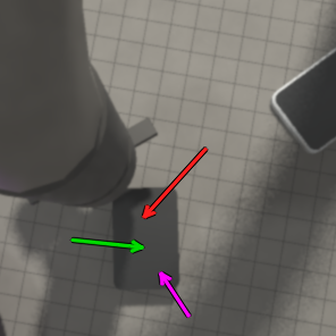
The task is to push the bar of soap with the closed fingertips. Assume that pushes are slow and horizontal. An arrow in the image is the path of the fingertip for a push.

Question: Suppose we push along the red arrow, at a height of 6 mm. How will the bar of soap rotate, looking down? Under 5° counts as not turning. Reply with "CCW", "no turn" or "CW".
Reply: CCW
